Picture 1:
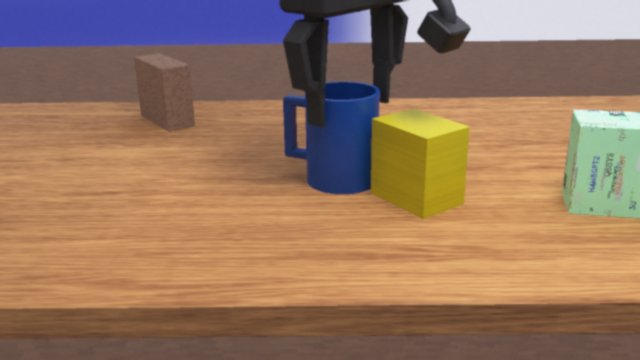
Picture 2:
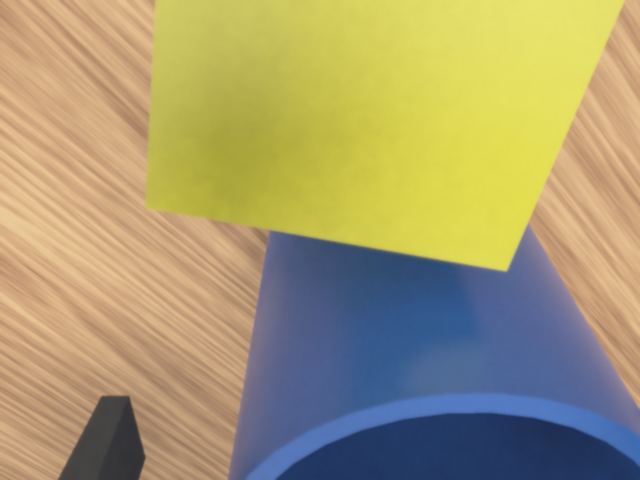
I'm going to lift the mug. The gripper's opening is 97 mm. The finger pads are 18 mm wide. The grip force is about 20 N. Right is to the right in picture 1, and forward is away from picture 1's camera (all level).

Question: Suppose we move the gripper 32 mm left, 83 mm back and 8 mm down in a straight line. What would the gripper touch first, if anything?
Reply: The mug
